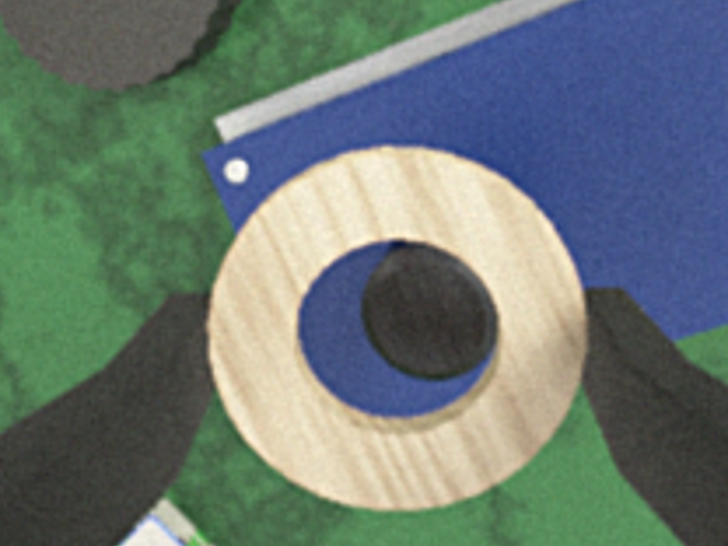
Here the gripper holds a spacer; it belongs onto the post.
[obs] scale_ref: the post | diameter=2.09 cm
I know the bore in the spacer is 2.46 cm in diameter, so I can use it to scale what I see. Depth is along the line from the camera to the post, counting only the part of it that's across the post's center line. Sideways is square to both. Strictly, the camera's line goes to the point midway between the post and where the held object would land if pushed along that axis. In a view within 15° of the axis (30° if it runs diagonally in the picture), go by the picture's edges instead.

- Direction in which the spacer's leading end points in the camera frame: [0.00, -0.19, 0.98]
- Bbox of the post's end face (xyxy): [371, 261, 486, 373]
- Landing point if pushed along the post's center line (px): (425,271)
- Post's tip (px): (428,318)

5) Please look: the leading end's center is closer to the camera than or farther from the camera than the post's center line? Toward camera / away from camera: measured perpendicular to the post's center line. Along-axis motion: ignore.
Closer

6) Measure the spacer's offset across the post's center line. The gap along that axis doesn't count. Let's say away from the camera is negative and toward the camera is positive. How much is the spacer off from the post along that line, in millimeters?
+6.2 mm

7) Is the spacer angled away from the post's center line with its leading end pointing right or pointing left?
Left

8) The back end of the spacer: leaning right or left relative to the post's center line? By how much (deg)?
Right, 10°
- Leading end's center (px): (397,325)
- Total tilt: 11°
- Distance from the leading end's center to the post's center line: 7.0 mm
